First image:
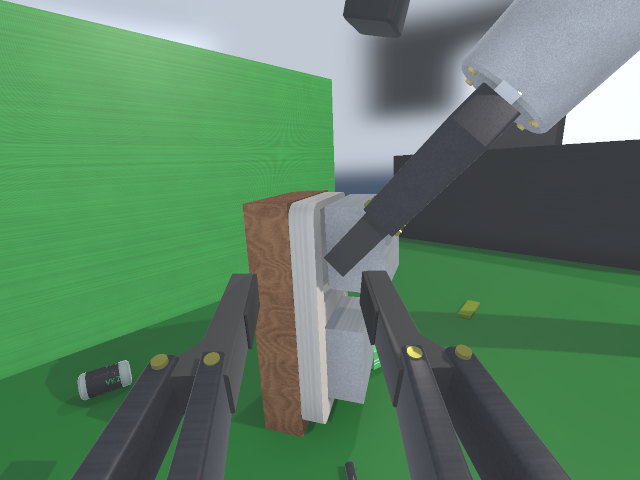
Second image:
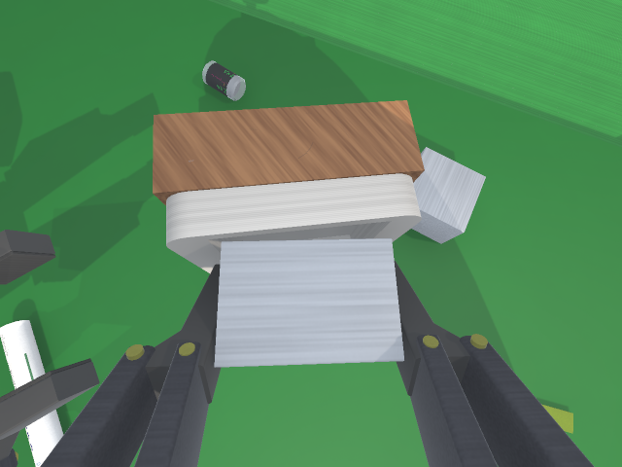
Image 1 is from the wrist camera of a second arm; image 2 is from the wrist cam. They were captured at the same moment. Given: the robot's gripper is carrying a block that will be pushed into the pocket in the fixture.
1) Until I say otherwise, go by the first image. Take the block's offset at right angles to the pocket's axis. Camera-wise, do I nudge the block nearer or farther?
nearer
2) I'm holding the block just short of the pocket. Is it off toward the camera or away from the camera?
It's off away from the camera.
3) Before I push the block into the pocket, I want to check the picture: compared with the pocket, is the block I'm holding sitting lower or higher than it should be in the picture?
higher
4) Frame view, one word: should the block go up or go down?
down
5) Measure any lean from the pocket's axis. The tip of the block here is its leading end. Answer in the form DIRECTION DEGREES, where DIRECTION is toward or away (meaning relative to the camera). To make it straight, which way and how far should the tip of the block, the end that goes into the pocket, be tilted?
toward 6
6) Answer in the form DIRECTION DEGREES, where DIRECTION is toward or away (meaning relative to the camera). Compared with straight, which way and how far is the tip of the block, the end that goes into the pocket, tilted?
away 6
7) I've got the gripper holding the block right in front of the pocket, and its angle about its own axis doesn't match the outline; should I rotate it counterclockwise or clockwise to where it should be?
Rotate it 3° clockwise.
